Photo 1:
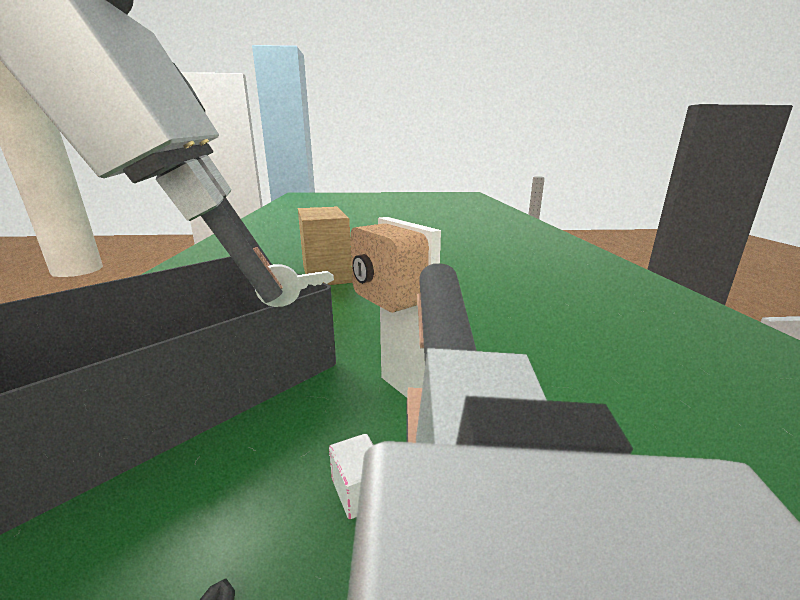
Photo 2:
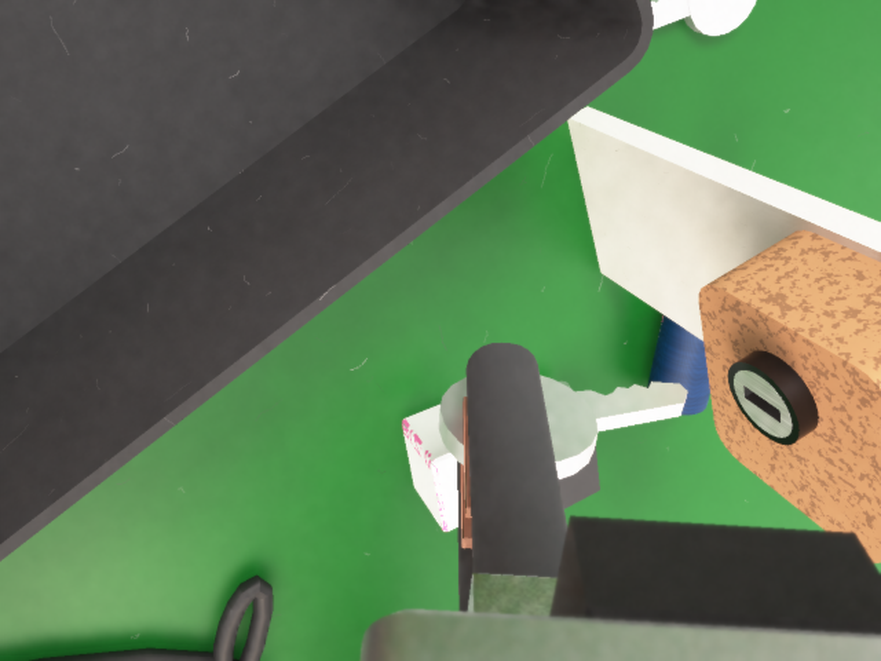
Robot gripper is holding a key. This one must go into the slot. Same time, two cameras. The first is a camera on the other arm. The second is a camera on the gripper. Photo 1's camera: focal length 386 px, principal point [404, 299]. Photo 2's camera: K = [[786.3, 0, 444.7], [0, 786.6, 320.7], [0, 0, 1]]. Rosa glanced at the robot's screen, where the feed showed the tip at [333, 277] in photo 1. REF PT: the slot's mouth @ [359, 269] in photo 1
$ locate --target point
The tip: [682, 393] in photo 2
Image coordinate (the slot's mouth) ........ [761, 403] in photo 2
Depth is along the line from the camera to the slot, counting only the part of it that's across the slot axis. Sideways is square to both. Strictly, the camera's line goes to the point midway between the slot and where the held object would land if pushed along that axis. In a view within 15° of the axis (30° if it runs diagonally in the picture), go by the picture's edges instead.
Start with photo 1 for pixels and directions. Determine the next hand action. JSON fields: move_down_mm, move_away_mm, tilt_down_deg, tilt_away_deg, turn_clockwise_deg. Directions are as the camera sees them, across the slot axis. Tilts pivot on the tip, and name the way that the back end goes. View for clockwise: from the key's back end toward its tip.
{"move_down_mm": -1.2, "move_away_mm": -10.0, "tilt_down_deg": 3, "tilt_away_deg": -23, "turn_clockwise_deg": -1}
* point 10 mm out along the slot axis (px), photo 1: [345, 272]
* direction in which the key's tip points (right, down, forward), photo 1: [0.96, -0.17, 0.21]
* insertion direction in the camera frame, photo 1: [0.79, -0.23, 0.57]
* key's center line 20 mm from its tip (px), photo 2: [585, 410]
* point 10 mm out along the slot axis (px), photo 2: [719, 431]
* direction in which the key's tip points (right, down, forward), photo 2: [0.93, -0.12, 0.34]
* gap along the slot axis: 13.5 mm
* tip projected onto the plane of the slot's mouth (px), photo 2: [740, 356]
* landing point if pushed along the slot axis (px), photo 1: [352, 273]
